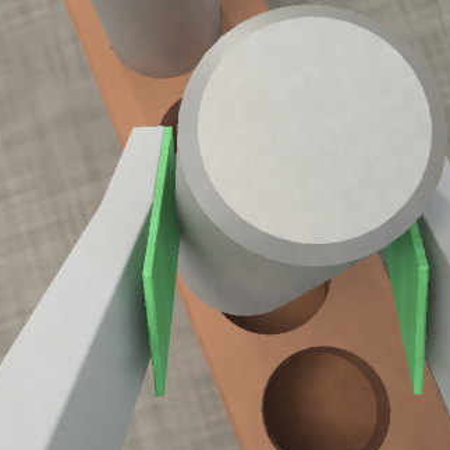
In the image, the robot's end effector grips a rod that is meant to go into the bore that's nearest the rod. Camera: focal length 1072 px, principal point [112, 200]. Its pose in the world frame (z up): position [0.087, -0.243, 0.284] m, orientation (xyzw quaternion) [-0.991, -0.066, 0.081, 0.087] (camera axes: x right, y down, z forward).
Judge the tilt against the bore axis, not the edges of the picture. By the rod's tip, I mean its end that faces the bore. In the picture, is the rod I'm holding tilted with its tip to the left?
Yes

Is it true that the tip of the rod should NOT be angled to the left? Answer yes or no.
yes

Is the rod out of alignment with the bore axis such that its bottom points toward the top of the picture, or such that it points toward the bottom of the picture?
up

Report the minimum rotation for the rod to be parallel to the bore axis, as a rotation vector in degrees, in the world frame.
[-1, -6, 0]

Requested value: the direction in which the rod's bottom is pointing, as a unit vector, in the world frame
[-0.10, 0.01, -0.99]

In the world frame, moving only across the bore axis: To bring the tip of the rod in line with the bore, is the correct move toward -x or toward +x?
+x

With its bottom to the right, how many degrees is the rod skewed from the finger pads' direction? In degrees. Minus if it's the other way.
-6

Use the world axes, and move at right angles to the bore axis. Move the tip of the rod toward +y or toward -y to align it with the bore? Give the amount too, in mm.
-y, 0.6 mm

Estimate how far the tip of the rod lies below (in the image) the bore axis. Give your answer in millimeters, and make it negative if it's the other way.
-1.2

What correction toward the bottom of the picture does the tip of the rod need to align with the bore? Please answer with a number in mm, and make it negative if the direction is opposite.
1.2

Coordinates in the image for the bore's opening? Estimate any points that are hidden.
[268, 273]

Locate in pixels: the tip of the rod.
[244, 245]

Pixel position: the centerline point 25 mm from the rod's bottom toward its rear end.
[254, 227]

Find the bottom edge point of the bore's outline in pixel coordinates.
[270, 334]

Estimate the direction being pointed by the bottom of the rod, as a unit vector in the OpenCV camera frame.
[0.05, 0.16, 0.99]

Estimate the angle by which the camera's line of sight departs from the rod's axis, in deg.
8°

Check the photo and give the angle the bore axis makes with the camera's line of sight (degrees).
7°

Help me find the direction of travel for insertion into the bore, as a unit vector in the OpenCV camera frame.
[0.15, 0.18, 0.97]

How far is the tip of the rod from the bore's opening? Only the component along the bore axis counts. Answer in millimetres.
Can't tell exactly when looking along the axis: probably 22 to 47 mm. A side view would settle it.

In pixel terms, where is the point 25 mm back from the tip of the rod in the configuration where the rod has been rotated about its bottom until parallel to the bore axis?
[239, 223]

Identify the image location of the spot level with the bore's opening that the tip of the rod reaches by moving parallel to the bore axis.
[248, 268]

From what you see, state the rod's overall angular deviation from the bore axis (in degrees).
6°
